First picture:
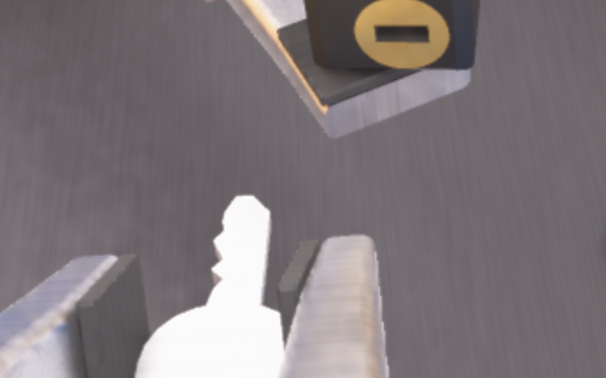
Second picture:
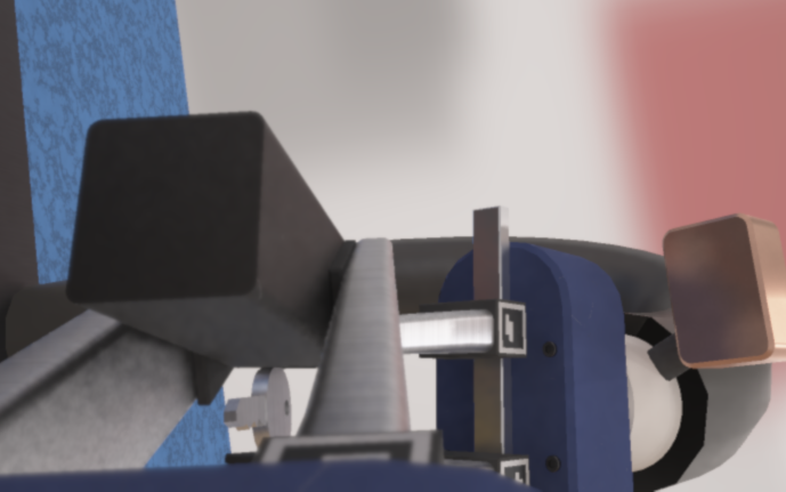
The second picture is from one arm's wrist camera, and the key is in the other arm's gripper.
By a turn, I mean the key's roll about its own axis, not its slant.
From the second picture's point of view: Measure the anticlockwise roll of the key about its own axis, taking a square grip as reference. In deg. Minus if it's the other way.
6

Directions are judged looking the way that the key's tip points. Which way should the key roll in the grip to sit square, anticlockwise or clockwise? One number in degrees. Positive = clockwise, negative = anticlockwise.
-6

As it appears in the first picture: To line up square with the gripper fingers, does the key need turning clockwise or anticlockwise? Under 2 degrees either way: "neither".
Anticlockwise

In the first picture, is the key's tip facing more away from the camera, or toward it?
Away
